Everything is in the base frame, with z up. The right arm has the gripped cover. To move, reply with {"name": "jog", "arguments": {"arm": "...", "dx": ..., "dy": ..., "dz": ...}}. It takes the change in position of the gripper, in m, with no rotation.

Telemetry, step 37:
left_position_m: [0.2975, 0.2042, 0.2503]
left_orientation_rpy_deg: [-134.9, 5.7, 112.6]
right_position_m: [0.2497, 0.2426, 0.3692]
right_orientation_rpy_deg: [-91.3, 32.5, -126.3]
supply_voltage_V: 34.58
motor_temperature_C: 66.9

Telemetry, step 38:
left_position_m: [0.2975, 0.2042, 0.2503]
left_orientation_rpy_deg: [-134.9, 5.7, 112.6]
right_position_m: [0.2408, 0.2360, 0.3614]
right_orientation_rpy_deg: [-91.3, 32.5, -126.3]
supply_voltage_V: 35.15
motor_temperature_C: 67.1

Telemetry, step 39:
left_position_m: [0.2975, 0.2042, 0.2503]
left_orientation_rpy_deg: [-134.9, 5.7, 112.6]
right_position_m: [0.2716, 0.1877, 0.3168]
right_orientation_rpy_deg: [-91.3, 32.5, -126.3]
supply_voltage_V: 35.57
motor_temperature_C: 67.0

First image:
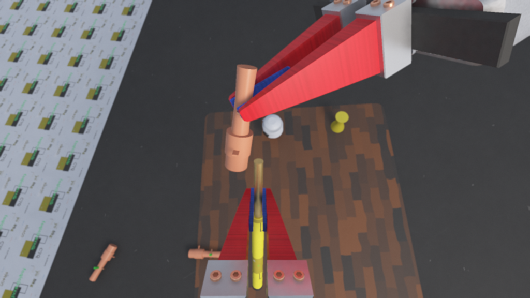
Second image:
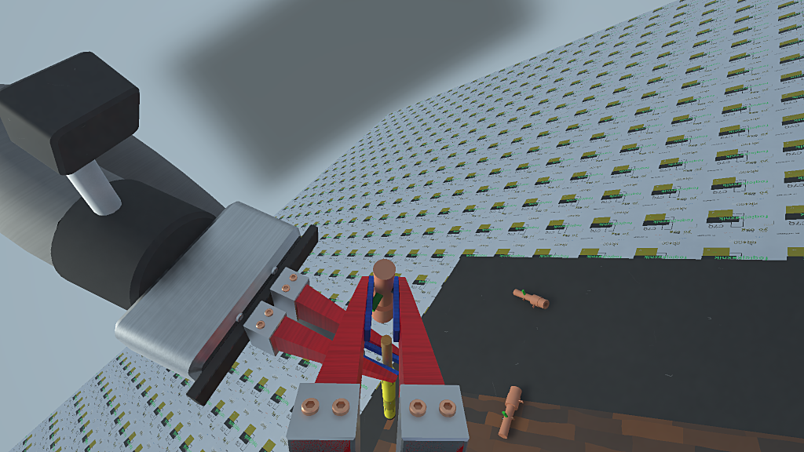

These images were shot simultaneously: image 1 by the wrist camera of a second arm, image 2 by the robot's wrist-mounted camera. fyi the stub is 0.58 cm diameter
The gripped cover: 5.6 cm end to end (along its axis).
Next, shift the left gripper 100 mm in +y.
{"name": "jog", "arguments": {"arm": "left", "dx": 0.0000, "dy": 0.1000, "dz": 0.0000}}

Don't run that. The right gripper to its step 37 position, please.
{"name": "jog", "arguments": {"arm": "right", "dx": -0.0219, "dy": 0.0549, "dz": 0.0524}}
